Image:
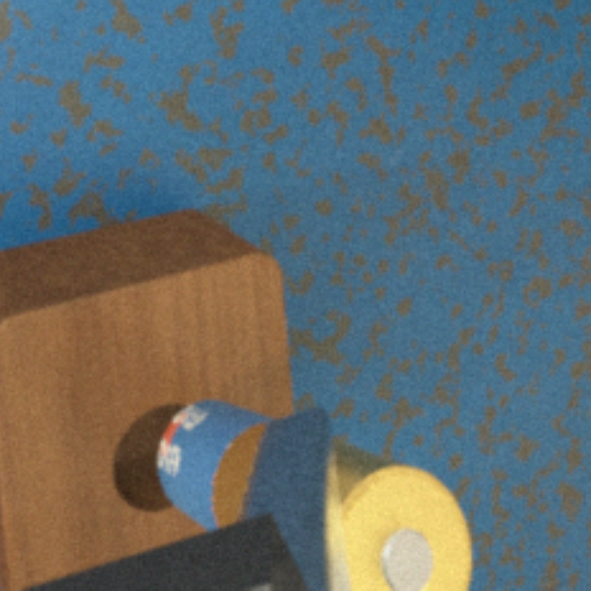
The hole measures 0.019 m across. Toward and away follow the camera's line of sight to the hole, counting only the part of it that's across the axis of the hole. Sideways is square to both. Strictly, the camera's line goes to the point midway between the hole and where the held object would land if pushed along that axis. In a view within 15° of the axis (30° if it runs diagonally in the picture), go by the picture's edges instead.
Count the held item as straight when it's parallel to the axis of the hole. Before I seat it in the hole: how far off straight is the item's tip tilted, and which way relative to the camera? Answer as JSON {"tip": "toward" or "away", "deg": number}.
{"tip": "away", "deg": 16}
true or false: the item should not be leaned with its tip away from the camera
true
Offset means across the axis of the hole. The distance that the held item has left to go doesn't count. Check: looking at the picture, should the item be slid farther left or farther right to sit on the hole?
Farther left
